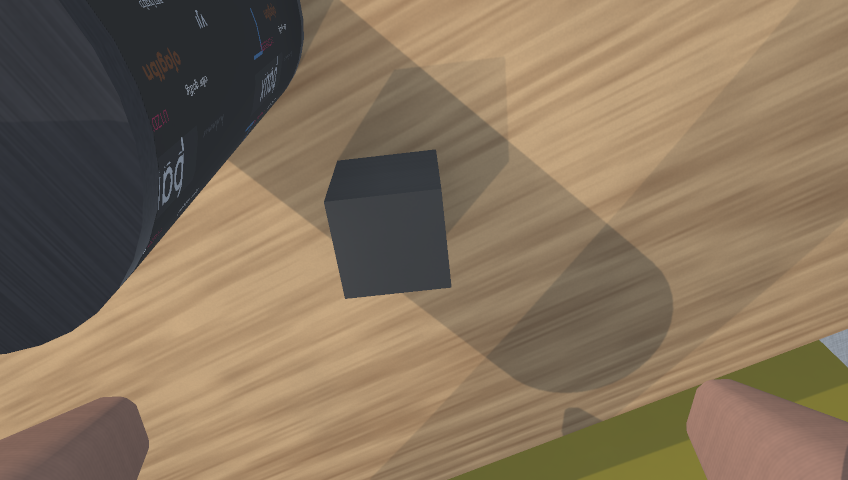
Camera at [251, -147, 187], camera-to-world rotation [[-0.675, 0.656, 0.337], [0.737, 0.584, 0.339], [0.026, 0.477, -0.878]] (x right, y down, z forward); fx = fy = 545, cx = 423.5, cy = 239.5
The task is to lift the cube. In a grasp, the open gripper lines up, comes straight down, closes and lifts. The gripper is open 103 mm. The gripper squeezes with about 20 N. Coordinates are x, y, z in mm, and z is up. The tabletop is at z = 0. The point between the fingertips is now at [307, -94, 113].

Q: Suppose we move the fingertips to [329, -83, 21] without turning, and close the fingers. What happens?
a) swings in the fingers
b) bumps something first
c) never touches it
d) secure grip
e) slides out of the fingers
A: d
